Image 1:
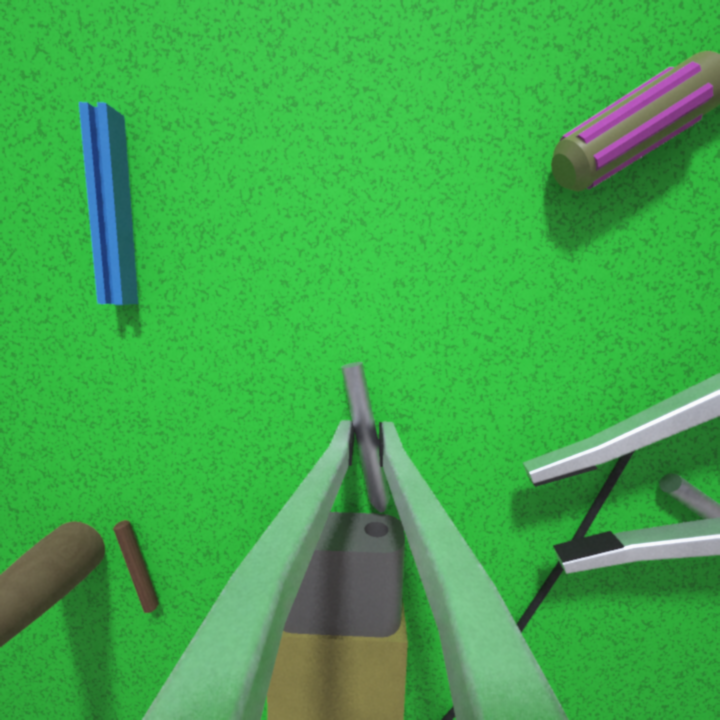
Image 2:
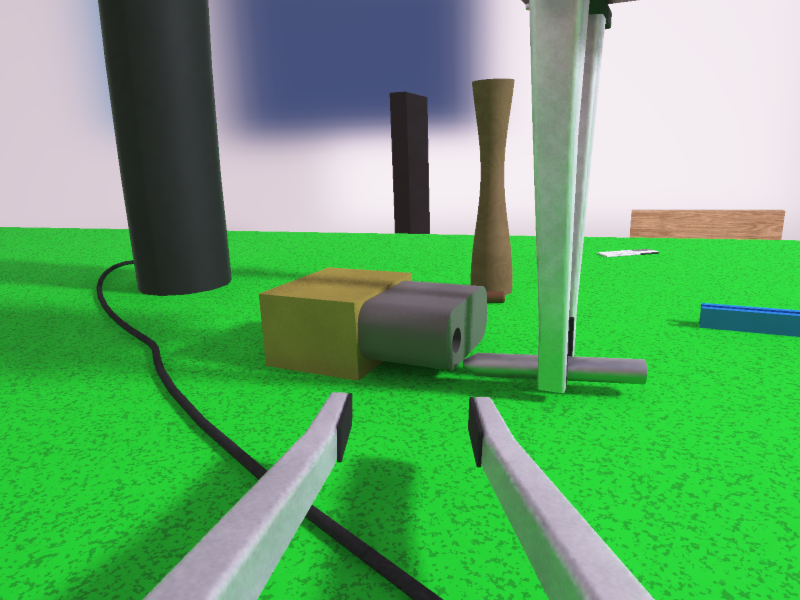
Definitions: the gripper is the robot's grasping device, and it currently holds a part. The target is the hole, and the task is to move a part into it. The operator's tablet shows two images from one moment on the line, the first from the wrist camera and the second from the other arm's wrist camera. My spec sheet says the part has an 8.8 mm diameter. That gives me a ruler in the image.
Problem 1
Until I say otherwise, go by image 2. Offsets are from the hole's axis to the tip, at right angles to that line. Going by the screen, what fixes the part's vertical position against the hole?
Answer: Bring it higher

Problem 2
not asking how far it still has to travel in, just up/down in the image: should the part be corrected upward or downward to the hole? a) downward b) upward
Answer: b

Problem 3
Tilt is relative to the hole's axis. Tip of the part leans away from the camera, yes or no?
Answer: No

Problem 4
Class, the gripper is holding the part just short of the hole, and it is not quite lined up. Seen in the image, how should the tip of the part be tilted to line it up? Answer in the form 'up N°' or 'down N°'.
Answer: up 5°

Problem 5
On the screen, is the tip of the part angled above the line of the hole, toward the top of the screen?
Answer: No
